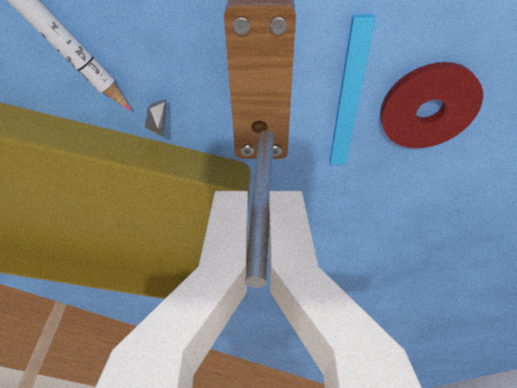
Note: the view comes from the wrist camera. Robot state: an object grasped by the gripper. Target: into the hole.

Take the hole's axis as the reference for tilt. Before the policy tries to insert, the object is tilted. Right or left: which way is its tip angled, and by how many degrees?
Right, 2 degrees
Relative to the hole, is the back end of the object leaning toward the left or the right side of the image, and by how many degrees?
Toward the left side, 2 degrees
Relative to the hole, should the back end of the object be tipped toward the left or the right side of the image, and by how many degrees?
Toward the right side, 2 degrees
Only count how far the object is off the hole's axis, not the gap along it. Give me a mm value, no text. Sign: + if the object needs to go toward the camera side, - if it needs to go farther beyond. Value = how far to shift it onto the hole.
-3
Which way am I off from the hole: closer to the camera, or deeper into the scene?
Closer to the camera.
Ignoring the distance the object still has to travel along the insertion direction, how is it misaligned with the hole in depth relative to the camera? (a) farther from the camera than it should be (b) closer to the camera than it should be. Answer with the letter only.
b
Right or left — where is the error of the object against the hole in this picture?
Right
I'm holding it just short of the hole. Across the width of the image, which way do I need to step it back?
To the left.
